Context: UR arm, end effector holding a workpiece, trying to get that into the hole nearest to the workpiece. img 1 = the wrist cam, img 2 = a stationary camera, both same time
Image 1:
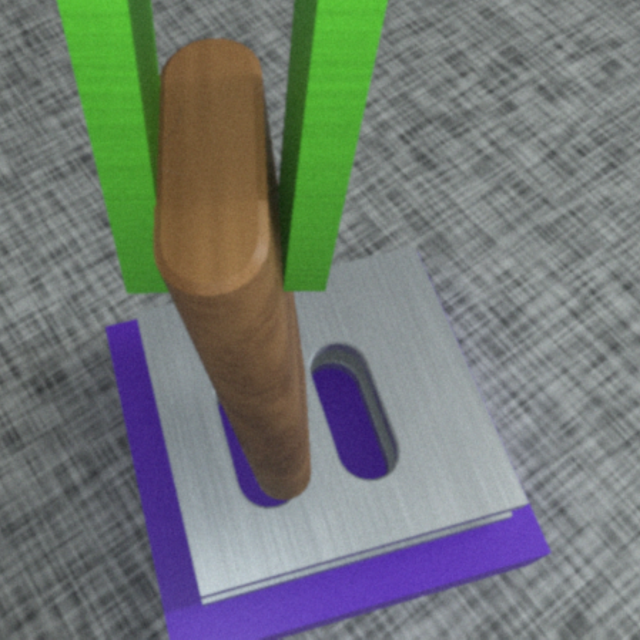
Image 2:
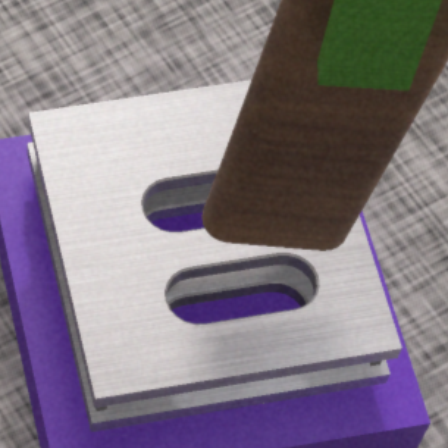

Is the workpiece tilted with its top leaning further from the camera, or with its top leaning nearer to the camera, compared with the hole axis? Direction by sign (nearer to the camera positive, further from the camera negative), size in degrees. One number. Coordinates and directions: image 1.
4

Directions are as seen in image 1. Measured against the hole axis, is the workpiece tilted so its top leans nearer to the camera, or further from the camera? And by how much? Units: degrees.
Nearer, 4°

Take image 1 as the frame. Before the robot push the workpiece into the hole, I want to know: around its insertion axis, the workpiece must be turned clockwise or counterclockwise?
Counterclockwise

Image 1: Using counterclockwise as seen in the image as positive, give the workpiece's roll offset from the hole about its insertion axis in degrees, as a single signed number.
-14

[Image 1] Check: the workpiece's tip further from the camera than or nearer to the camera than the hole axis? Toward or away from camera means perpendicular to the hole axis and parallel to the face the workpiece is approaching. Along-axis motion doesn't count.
Nearer

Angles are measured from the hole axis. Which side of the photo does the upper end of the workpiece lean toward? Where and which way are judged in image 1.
The left.
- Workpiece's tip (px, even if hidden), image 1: (281, 423)
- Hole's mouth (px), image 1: (255, 433)
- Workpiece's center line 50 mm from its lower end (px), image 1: (265, 363)
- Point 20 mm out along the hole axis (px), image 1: (257, 411)
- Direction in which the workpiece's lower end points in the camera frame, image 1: [0.13, 0.47, 0.87]
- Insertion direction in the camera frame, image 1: [0.01, 0.52, 0.85]
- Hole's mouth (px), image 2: (242, 288)
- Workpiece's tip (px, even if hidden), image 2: (274, 224)
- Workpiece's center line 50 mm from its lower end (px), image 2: (313, 142)
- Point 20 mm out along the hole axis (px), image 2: (251, 252)
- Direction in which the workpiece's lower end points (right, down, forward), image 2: [-0.06, 0.32, 0.94]
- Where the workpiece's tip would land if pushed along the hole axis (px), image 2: (261, 270)
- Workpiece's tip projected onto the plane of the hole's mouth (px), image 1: (277, 451)

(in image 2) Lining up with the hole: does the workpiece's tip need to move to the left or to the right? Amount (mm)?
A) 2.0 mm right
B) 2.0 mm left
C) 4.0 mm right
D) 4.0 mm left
D
